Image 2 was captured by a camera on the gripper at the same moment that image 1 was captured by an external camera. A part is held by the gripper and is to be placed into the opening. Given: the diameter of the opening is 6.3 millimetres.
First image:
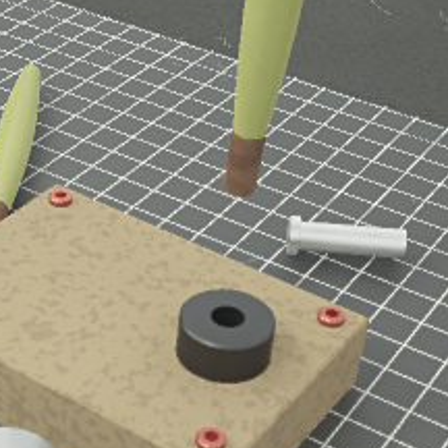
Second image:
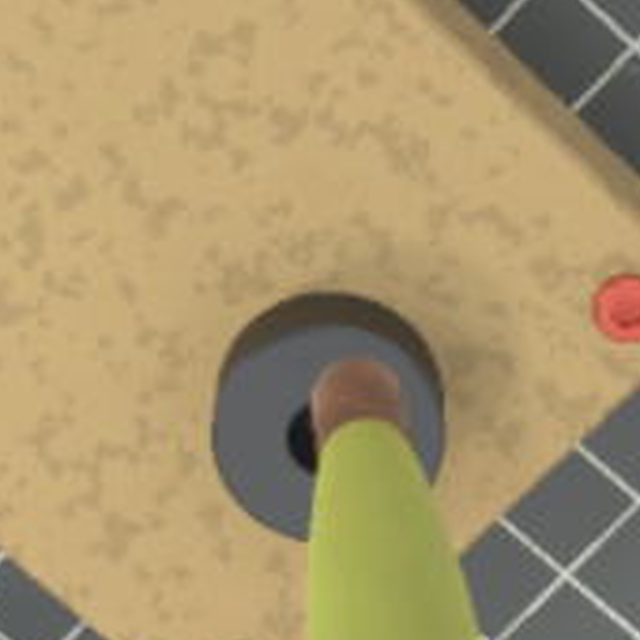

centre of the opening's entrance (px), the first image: (227, 316)
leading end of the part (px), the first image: (239, 188)
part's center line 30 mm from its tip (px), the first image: (269, 26)
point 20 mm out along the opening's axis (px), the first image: (240, 222)
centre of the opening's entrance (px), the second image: (328, 438)
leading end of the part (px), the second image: (357, 397)
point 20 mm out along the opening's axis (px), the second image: (324, 546)
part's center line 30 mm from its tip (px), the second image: (384, 586)
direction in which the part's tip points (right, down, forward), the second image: [-0.07, -0.36, 0.93]
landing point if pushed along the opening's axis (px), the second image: (358, 301)
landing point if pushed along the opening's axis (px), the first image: (227, 280)

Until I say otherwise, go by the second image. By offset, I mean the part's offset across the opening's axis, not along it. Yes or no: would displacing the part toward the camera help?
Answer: No

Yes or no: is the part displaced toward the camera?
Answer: Yes

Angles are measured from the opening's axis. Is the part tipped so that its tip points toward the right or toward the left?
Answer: Its tip points toward the left.

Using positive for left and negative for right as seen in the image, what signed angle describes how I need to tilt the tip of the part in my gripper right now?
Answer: -3°

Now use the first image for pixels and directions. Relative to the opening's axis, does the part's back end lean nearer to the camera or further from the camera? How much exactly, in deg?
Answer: further, 1°
